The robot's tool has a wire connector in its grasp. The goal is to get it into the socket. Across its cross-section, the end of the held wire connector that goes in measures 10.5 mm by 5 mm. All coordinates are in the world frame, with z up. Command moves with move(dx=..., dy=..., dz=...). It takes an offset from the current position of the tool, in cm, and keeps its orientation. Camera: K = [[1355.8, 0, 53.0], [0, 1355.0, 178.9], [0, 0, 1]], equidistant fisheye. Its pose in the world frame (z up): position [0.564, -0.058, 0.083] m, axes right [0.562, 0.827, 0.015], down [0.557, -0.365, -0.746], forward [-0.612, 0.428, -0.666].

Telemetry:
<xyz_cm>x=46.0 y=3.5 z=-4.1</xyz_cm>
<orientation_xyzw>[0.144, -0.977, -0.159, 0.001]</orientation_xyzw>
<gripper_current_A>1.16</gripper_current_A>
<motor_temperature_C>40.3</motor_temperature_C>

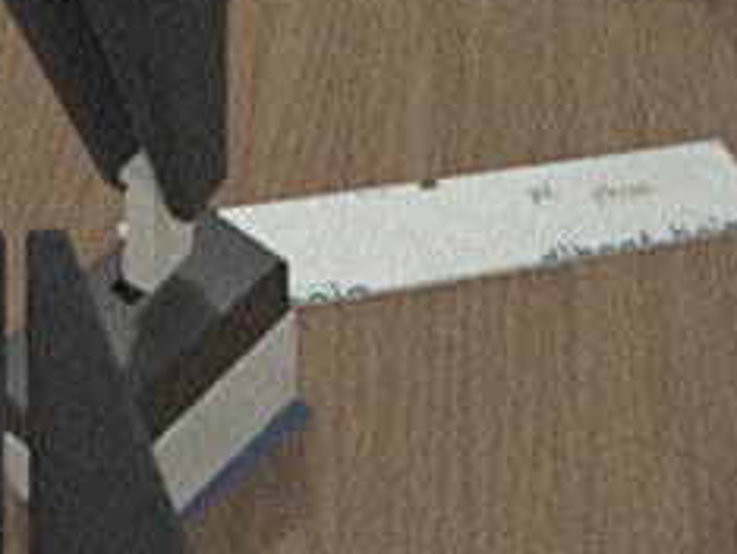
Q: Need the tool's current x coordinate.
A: 46.0
